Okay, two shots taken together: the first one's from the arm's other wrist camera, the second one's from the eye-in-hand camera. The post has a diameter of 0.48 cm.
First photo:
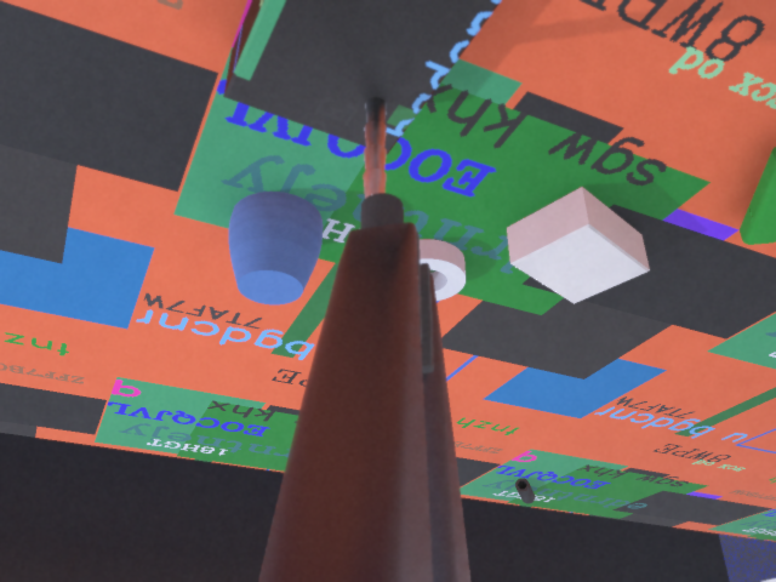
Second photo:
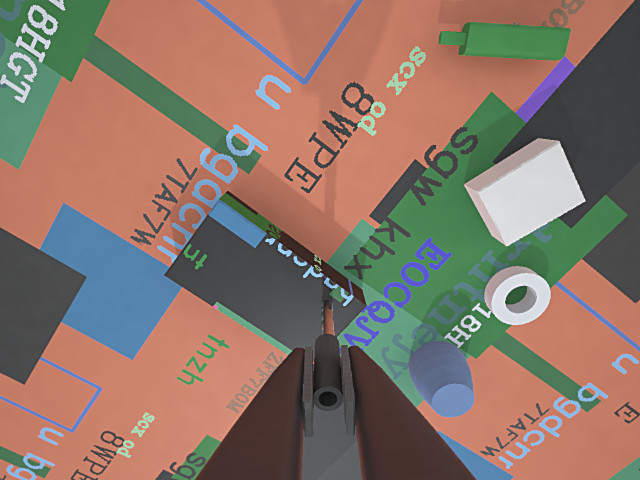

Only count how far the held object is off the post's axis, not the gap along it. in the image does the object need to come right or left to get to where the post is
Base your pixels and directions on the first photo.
left
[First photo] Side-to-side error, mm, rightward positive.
1.6 mm
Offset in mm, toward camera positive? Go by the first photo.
1.1 mm
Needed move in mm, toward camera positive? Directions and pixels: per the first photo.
-1.1 mm
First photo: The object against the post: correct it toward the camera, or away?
away
